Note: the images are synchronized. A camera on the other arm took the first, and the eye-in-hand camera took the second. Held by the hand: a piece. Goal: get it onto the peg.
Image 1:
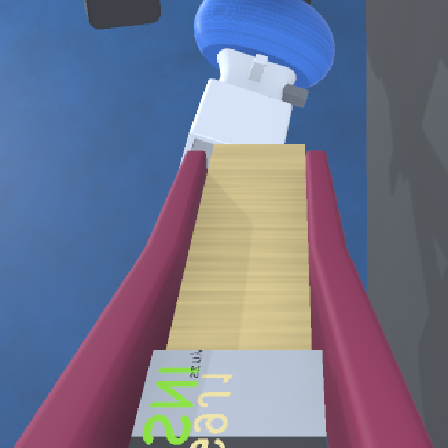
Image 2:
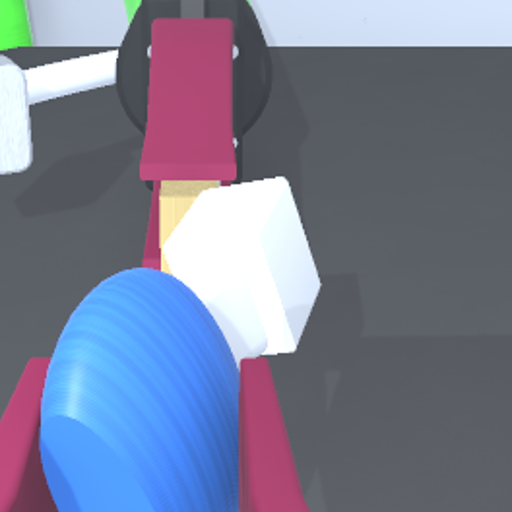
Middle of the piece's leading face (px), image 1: (228, 166)
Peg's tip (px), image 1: (260, 169)
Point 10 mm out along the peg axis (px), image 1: (262, 147)
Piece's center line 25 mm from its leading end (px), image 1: (246, 102)
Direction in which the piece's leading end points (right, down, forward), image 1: [-0.15, 0.67, -0.73]
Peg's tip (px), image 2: (189, 238)
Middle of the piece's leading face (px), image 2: (261, 239)
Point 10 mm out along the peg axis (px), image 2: (188, 256)
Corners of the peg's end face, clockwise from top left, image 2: (159, 197), (219, 197), (218, 279), (161, 279)
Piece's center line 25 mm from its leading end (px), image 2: (223, 310)
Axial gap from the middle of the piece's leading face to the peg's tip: 24.9 mm
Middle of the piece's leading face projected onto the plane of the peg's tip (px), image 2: (254, 196)
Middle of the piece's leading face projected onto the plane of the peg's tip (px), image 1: (218, 222)
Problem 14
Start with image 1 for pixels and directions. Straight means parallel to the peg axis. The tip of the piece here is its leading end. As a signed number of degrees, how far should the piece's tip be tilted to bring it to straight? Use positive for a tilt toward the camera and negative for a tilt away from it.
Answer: +20°
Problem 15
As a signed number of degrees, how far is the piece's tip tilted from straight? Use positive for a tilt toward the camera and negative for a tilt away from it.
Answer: -20°
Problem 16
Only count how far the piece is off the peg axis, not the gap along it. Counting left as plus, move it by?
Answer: -7.9 mm
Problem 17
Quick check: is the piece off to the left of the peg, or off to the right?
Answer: It's off to the left.
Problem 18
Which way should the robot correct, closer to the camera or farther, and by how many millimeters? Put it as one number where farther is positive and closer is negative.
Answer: -15.9 mm
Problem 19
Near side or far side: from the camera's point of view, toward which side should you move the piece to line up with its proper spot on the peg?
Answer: Near side
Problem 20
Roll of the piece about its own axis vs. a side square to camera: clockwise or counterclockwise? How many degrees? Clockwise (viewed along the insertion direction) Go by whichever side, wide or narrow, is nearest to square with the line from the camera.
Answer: 3 degrees counterclockwise
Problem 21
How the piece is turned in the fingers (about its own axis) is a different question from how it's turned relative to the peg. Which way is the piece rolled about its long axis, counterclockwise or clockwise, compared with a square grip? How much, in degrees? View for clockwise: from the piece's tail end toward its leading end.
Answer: 20 degrees counterclockwise
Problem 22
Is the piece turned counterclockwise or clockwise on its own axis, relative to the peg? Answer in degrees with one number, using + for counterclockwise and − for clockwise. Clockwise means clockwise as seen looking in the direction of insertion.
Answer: +18
